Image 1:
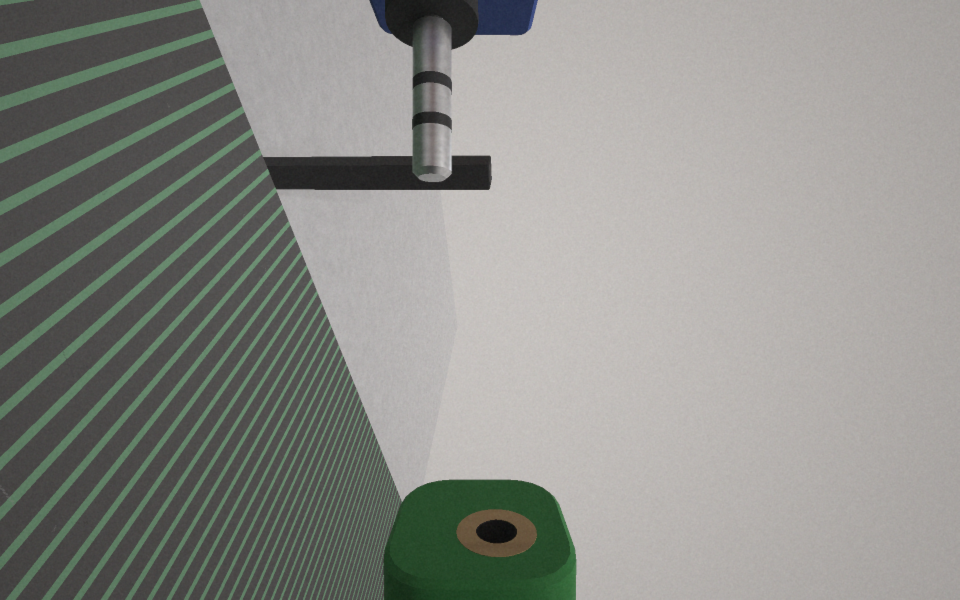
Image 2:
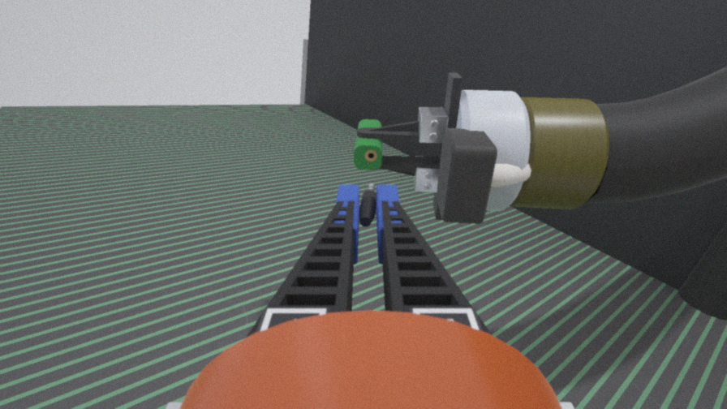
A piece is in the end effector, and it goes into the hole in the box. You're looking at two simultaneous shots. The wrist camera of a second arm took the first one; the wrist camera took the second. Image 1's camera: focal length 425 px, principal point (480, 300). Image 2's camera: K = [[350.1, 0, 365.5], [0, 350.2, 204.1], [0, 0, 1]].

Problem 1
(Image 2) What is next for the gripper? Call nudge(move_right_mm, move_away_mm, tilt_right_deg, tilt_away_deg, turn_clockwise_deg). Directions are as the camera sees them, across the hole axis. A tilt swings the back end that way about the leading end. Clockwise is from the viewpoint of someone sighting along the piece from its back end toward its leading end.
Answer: nudge(-1.4, -5.8, 4, 0, 0)
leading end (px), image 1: (432, 178)
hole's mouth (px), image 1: (496, 531)
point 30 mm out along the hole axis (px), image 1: (497, 216)
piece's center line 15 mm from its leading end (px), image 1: (432, 12)
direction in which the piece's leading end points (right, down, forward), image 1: [0.00, 1.00, -0.02]
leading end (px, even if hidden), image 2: (372, 185)
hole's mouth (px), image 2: (371, 155)
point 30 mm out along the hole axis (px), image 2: (370, 174)
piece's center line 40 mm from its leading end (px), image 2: (365, 222)
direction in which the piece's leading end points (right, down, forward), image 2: [0.10, -0.47, 0.88]
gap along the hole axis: 33.2 mm
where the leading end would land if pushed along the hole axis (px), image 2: (372, 164)
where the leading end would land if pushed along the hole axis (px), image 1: (433, 539)
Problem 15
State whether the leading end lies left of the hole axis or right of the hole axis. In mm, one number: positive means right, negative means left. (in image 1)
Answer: -5.9
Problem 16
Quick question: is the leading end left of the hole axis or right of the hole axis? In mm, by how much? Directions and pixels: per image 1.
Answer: left, 5.9 mm
